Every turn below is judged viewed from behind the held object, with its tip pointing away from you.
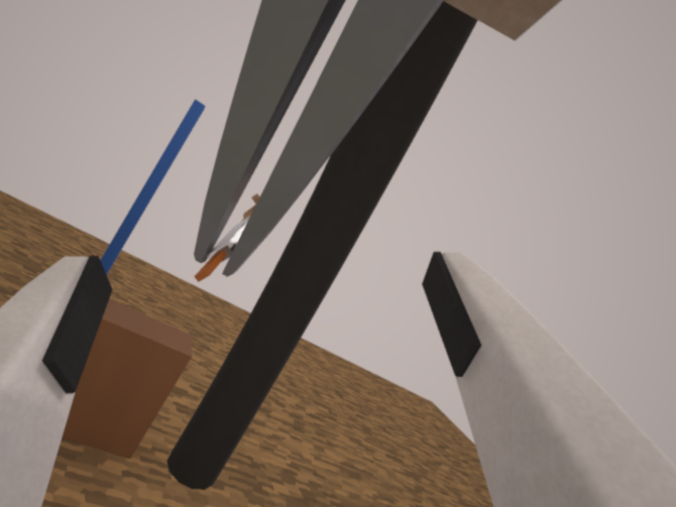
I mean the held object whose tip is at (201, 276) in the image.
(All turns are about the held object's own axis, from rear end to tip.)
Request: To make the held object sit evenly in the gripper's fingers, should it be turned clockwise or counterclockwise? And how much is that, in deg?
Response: Clockwise, 30°

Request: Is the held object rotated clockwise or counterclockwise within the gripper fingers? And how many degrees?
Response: Counterclockwise, 30°
